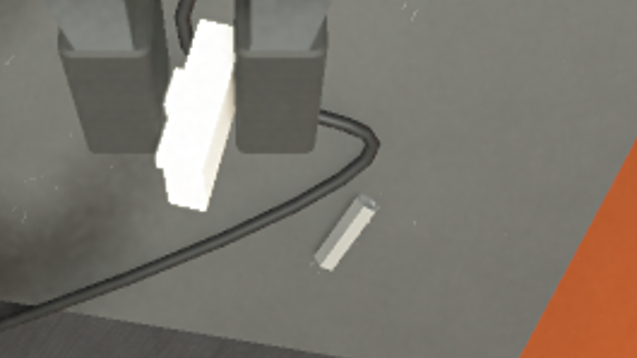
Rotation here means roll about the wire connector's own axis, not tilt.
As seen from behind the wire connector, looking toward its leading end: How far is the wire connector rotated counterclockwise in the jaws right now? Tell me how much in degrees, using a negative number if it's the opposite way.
-14
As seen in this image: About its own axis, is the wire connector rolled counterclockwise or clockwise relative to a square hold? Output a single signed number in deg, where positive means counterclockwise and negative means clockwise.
-14
